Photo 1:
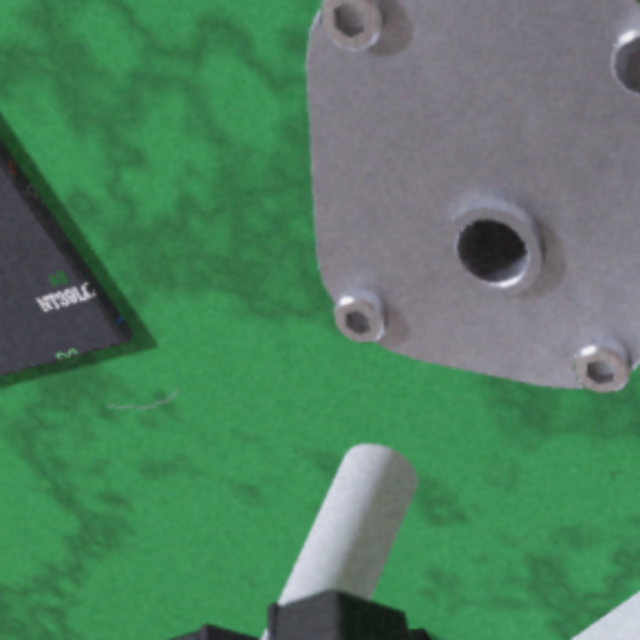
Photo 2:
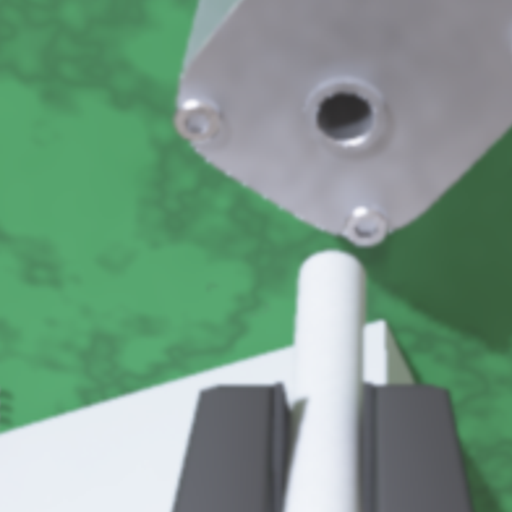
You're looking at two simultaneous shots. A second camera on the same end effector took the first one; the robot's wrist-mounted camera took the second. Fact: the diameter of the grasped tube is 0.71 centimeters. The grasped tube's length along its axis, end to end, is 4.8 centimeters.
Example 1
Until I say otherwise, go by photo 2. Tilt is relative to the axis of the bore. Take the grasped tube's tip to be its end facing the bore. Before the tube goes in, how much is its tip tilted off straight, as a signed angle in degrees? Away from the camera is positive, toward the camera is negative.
-2°
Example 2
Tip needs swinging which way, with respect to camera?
Away from the camera.
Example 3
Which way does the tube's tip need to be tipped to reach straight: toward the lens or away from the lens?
Away from the lens, by 2°.
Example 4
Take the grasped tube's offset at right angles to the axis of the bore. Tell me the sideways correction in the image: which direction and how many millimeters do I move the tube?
Right, 0.8 mm
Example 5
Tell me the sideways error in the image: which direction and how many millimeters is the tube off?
Left, 0.8 mm
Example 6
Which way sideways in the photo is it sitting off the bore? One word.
left
